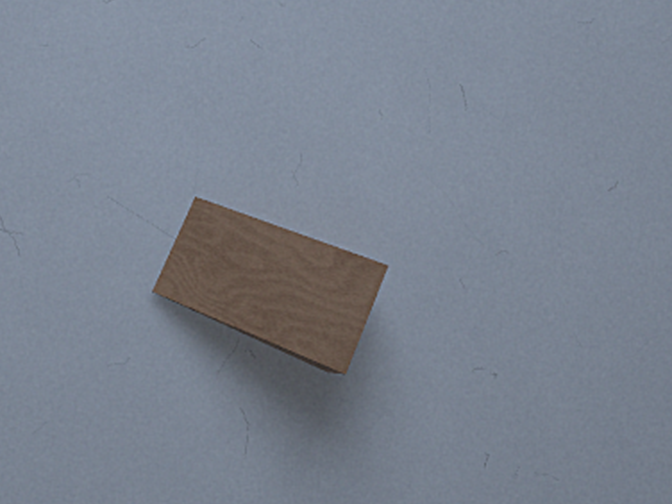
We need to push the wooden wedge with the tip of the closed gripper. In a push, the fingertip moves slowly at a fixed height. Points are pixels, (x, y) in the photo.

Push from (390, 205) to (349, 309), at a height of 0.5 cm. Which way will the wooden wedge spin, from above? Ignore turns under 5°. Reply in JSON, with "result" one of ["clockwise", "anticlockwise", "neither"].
{"result": "clockwise"}
